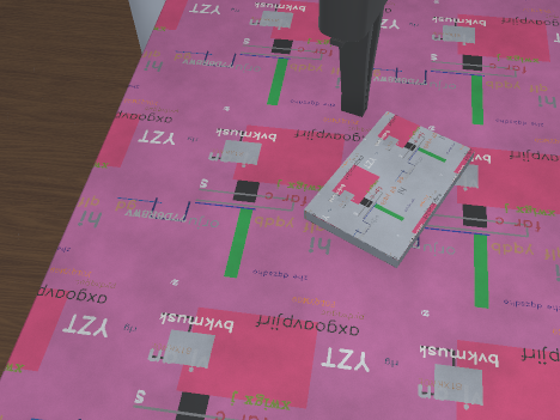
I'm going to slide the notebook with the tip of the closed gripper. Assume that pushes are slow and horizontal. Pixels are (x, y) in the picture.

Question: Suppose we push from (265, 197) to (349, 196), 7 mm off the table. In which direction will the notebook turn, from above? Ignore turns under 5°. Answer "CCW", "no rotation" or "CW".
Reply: CCW
